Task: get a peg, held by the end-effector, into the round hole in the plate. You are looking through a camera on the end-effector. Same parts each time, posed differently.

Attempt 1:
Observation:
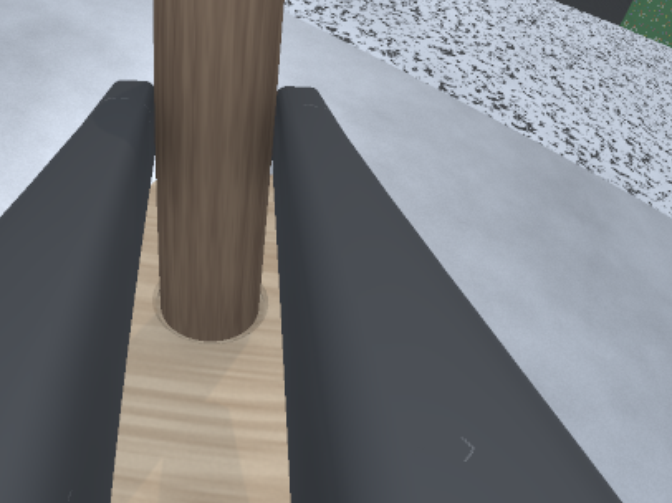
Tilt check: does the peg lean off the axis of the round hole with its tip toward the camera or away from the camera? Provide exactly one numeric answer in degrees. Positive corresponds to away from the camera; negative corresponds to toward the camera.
-2
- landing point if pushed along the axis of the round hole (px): (209, 317)

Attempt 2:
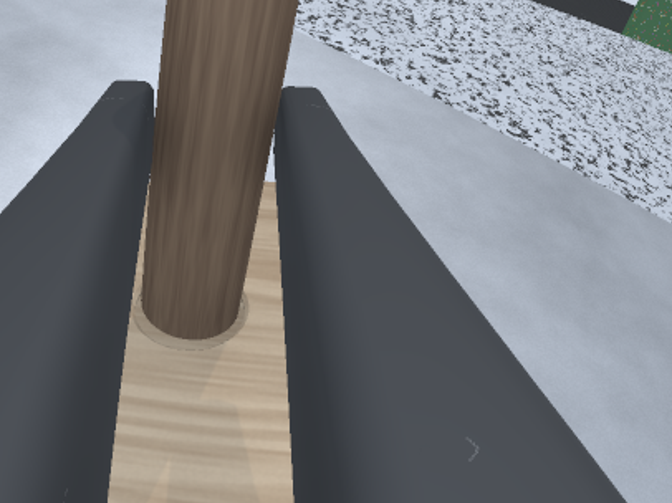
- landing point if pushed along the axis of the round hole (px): (189, 313)

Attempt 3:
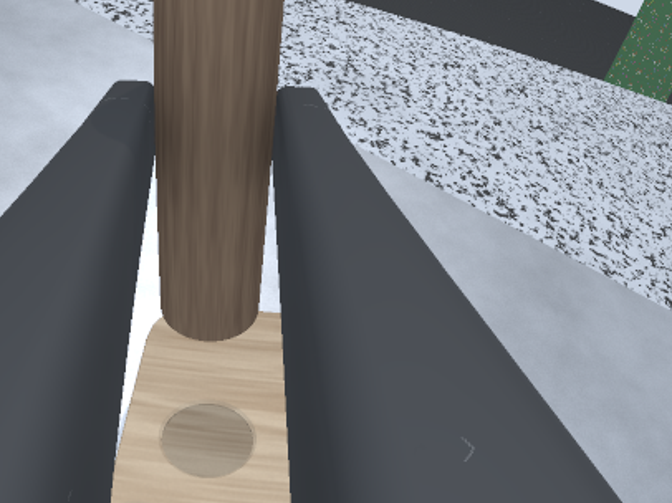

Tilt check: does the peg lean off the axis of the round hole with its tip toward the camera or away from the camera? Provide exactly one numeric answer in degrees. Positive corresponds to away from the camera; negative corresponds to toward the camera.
0
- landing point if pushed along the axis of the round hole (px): (207, 437)

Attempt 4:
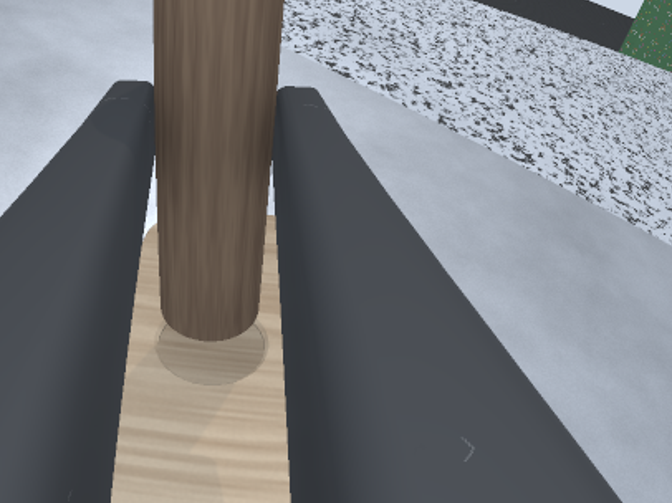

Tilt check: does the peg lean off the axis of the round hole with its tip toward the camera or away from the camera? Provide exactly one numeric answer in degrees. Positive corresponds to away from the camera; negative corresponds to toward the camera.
1
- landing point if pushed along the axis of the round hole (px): (208, 344)

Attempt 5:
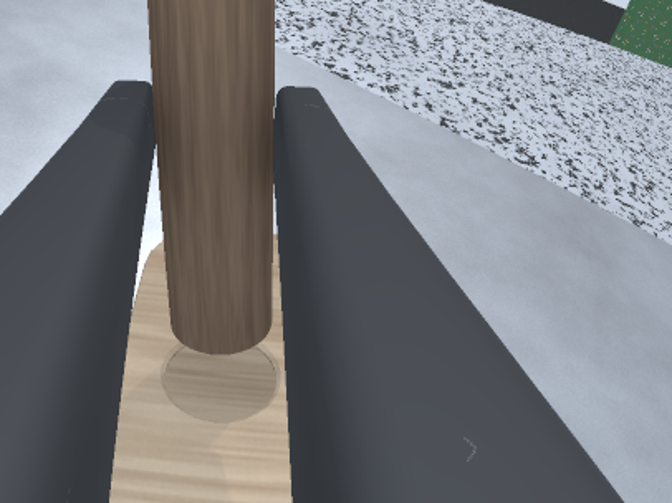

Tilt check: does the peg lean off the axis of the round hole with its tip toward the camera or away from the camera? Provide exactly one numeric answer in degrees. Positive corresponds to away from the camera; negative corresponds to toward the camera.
-7
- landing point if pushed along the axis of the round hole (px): (220, 360)

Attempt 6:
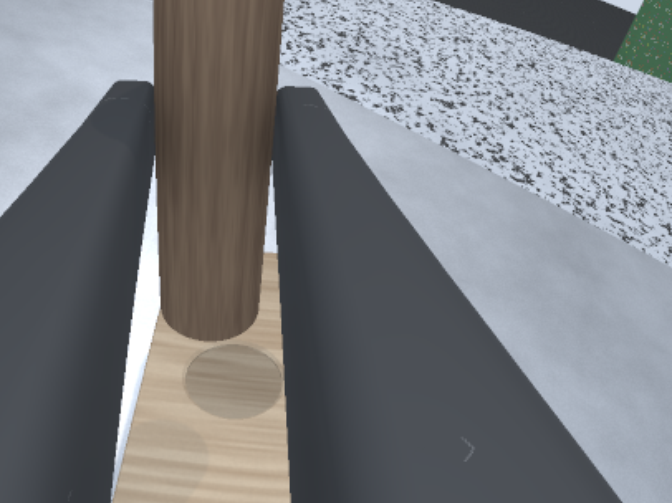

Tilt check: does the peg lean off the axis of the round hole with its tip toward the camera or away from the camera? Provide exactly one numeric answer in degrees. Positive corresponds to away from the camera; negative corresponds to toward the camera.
0
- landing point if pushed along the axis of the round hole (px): (208, 393)

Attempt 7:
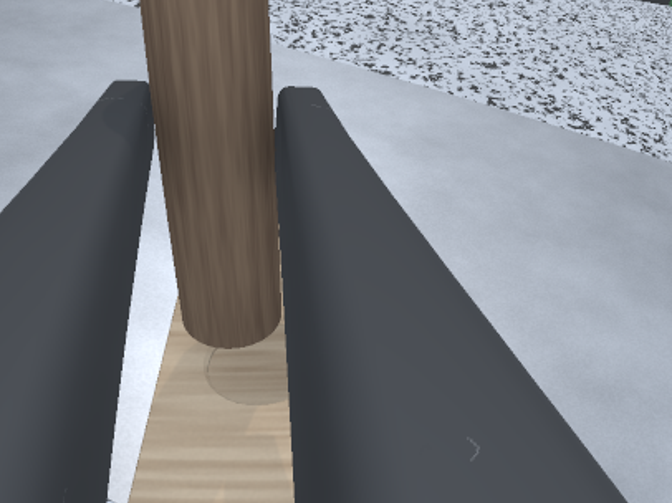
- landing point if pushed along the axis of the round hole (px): (238, 346)

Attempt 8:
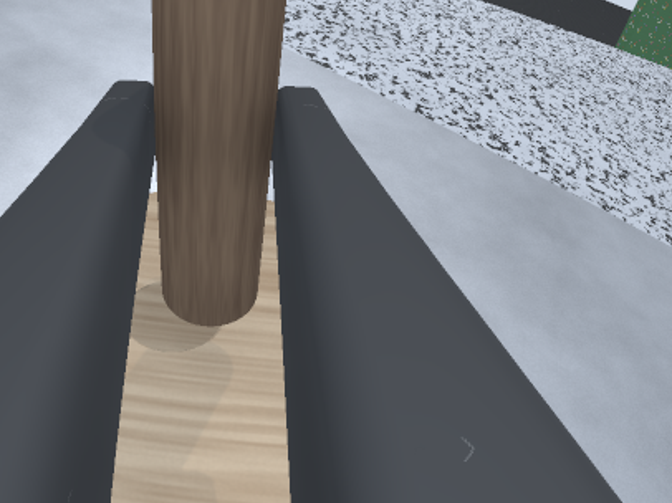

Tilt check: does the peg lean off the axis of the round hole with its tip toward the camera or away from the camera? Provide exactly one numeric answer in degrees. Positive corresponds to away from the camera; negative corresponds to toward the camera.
7
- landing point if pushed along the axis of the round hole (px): (208, 335)
